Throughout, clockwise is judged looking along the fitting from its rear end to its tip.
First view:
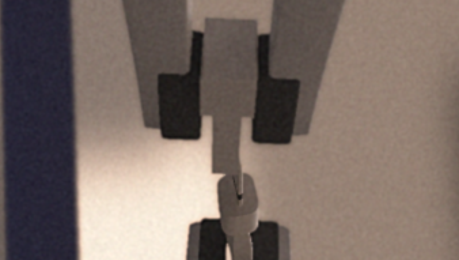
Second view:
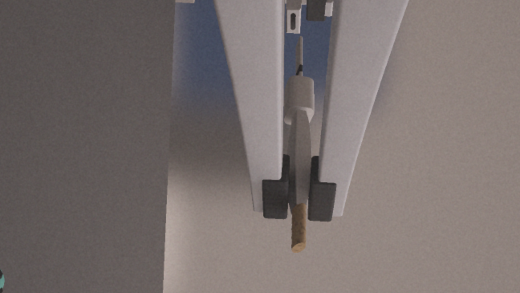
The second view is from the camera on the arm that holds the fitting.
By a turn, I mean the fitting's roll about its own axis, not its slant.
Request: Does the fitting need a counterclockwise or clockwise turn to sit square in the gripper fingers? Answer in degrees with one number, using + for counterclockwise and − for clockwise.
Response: 14
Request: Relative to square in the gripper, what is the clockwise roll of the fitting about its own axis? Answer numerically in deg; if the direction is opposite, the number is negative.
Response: 14
